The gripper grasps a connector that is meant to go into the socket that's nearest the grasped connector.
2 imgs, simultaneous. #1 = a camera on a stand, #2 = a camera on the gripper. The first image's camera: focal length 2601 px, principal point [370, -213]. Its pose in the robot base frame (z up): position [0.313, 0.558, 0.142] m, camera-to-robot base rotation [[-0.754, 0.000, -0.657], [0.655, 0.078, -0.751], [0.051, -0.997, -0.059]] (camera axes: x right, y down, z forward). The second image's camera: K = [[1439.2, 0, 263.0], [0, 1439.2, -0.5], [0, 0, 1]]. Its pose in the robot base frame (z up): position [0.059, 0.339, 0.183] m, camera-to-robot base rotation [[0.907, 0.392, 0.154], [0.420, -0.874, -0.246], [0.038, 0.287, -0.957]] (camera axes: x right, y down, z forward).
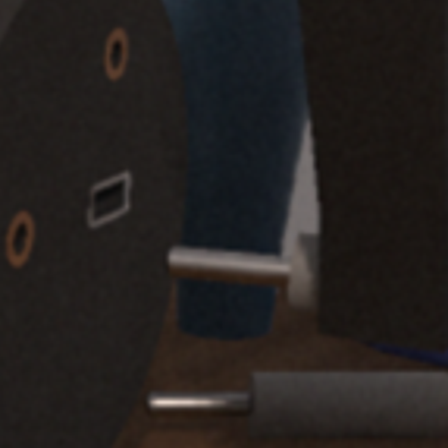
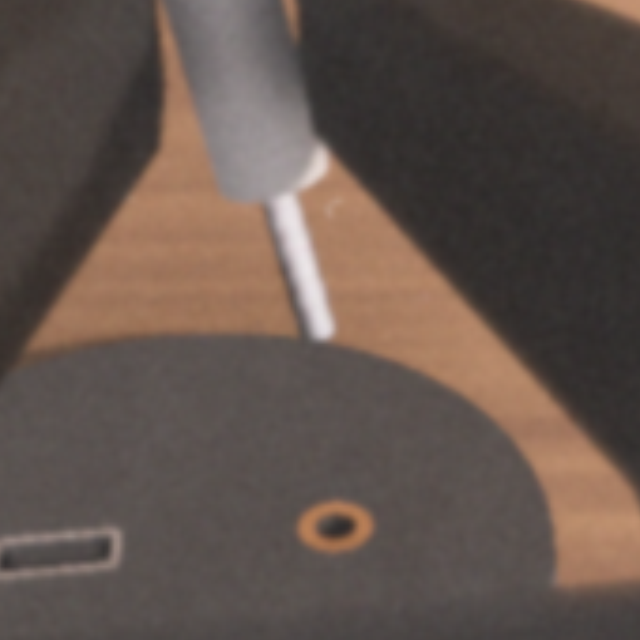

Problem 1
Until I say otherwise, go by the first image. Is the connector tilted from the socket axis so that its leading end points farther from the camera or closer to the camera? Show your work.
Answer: Leading end at [167, 261]
10 mm back along its center line: [239, 267]
If it were straight, that would be at [235, 270]
The difference has a component of 4.5 px farther from the camera
At about 2.63 px/mm, that's 4.5 / 2.63 = 1.7 mm
Its tail end leans asin(1.7 / 10) = 10° that way, so its leading end points closer to the camera
Answer: closer
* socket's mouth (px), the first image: [20, 239]
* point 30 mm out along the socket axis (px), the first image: [218, 266]
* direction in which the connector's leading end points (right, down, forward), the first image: [-0.99, -0.06, 0.16]
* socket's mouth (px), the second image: [335, 526]
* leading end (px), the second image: [319, 334]
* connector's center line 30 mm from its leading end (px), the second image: [240, 61]
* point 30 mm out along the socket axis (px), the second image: [314, 268]
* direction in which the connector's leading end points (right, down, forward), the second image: [0.26, 0.92, 0.29]
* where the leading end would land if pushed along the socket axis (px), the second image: [335, 525]
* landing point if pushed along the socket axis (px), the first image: [20, 240]

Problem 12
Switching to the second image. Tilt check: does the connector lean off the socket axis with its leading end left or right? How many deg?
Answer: right, 10°

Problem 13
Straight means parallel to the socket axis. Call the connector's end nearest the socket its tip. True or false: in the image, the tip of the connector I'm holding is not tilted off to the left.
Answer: True
